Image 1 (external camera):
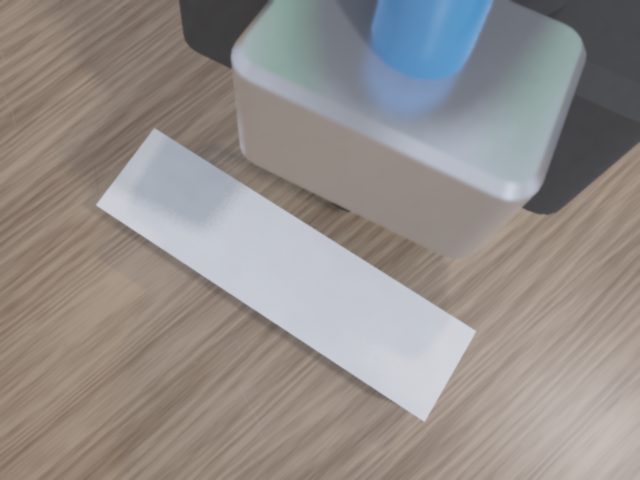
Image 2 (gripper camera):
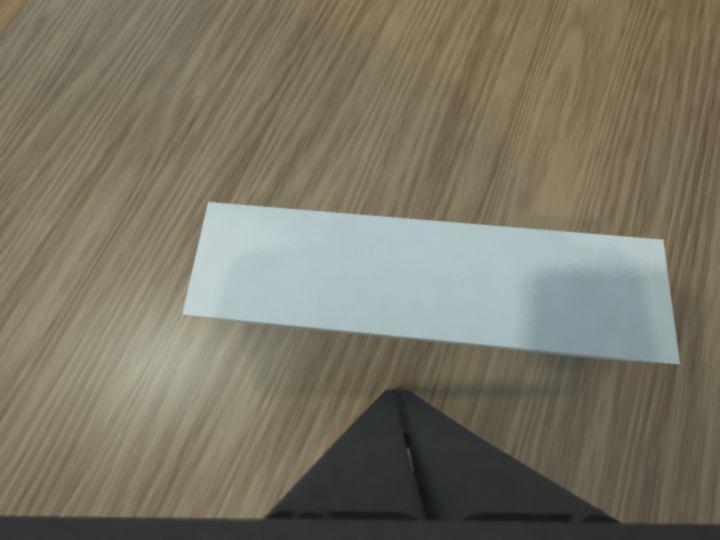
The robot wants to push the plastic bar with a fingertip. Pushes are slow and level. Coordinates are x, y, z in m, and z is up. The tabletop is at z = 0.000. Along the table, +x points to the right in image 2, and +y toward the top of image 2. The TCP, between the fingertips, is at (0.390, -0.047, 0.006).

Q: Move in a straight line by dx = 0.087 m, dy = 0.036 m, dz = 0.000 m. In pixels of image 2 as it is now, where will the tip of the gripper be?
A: (630, 291)

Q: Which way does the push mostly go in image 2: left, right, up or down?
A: right

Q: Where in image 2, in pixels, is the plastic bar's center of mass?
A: (417, 285)

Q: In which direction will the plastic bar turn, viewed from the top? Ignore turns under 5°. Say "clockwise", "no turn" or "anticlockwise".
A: anticlockwise

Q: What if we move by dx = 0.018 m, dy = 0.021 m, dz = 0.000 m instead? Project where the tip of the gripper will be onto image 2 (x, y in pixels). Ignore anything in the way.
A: (445, 332)
